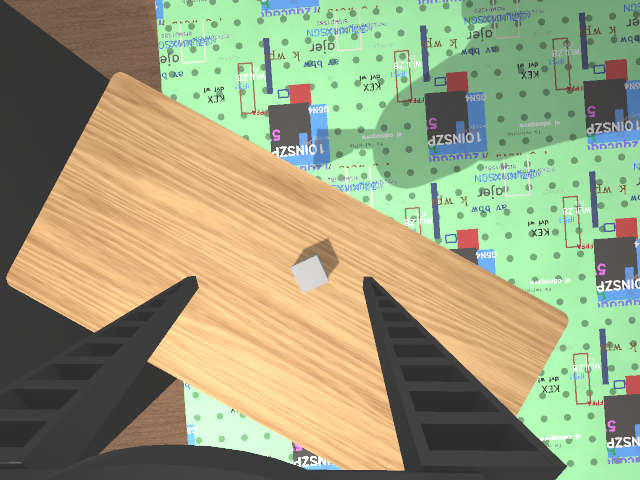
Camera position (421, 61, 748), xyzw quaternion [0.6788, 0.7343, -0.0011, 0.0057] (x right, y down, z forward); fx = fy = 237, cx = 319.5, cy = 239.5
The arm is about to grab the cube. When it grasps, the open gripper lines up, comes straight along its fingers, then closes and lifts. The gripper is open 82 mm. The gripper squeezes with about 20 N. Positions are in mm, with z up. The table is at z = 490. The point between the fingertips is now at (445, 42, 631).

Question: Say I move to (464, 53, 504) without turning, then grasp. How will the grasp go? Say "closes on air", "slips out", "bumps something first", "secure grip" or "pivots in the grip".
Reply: secure grip

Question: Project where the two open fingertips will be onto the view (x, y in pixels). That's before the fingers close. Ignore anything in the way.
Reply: (271, 278) and (351, 278)

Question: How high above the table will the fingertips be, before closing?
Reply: 14 mm
